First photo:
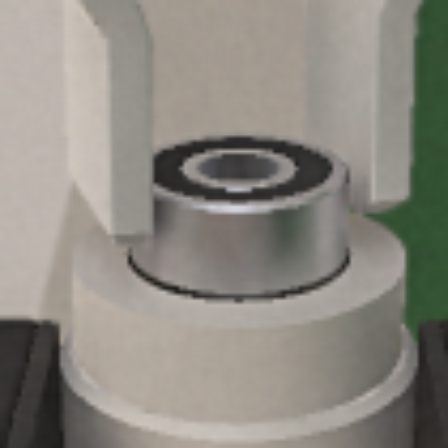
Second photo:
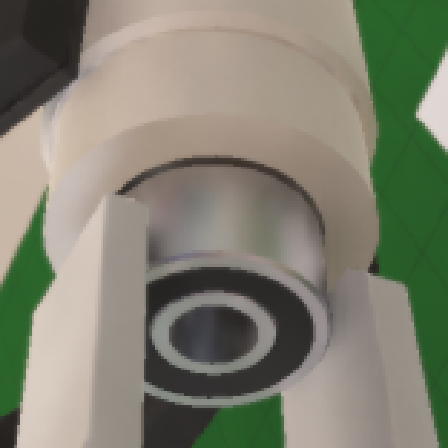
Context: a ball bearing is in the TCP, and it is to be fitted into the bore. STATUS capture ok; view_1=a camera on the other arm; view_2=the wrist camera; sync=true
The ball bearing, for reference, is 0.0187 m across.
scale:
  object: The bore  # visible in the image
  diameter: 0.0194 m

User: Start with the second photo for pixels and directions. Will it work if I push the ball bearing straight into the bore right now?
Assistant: Yes. It's lined up and straight, so guide it straight in.
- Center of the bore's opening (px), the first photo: (238, 253)
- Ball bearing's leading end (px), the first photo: (238, 248)
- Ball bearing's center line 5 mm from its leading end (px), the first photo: (238, 194)
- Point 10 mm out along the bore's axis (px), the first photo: (238, 145)
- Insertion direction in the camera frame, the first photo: [0.00, 0.98, 0.18]
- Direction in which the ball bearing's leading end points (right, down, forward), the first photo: [0.00, 0.98, 0.18]
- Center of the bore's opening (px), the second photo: (211, 236)
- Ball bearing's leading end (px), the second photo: (211, 242)
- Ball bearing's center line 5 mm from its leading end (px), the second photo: (213, 302)
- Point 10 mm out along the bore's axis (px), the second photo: (214, 362)
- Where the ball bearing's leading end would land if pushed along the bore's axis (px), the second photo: (211, 236)
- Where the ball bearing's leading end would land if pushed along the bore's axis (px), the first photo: (238, 253)
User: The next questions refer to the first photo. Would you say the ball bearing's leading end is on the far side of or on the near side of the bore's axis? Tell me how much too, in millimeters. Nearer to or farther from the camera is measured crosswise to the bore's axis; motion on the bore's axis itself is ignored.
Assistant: 0 mm
